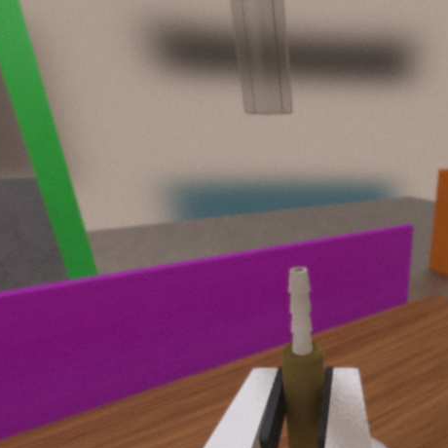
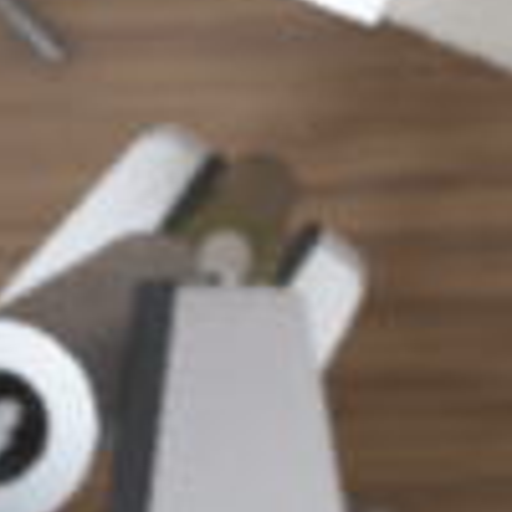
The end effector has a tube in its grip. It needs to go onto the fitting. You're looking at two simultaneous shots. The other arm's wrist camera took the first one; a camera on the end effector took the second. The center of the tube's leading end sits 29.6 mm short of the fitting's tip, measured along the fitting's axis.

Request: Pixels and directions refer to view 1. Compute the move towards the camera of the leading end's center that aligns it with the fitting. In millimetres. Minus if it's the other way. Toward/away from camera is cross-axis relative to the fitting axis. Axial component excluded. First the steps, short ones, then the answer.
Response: Leading end at [269, 113], fitting at [298, 269]
Gap along the axis ≈ 29.6 mm
Pushed straight on, it lands at [280, 267]
Its miss has a component of 3.0 px further from the camera
Scale that way ≈ 1.6 px/mm
Offset = 3.0 / 1.6 = 1.9 mm
Final answer: 1.9

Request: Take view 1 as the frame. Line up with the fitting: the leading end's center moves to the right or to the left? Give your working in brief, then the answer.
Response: Leading end at [269, 113], fitting at [298, 269]
Gap along the axis ≈ 29.6 mm
Pushed straight on, it lands at [280, 267]
Its miss has a component of 17.8 px to the left
Scale that way ≈ 4.78 px/mm
Offset = 17.8 / 4.78 = 3.7 mm
Final answer: right

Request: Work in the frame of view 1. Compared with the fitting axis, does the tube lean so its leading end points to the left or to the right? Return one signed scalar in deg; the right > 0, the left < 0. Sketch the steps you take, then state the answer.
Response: Leading end at [269, 113]
10 mm back along its center line: [262, 48]
If it were straight, that would be at [264, 48]
The difference has a component of 2.2 px to the left
At about 6.08 px/mm, that's 2.2 / 6.08 = 0.4 mm
Its back end leans asin(0.4 / 10) = 2° that way, so its leading end points to the right
Final answer: 2

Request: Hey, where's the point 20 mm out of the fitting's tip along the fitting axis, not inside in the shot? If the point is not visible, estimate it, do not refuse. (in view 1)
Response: [293, 170]

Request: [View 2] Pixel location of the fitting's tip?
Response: [211, 284]

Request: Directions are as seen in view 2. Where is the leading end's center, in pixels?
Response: [144, 293]

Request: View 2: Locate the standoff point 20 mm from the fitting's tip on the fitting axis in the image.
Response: [194, 320]

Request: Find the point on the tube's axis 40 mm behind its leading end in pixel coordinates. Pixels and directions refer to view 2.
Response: [31, 392]

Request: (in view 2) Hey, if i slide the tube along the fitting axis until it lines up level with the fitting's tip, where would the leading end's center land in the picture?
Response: [179, 245]
